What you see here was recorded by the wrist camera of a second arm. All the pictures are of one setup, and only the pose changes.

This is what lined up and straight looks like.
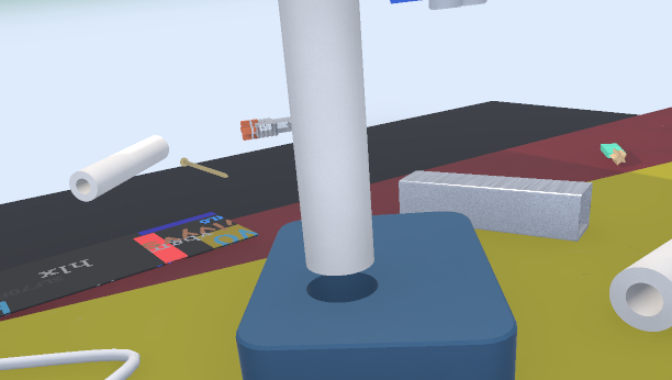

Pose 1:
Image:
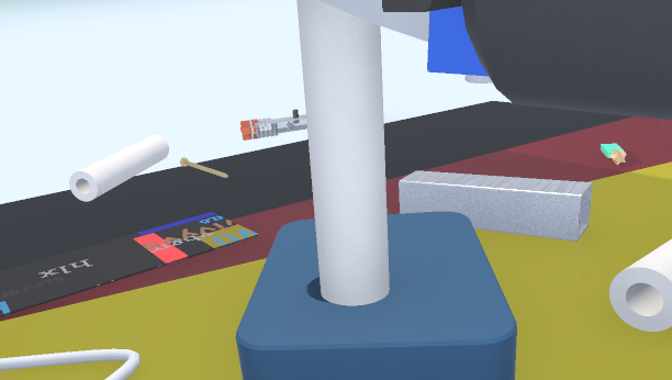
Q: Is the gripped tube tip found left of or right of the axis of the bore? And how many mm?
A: Right, 3.7 mm
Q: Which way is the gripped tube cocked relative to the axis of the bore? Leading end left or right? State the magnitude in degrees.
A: Left, 1°
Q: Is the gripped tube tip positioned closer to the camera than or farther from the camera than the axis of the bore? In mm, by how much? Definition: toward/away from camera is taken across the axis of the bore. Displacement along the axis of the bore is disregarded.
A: Closer, 4.2 mm
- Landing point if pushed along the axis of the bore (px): (355, 291)
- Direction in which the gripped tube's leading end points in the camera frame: [0.09, 0.92, 0.38]
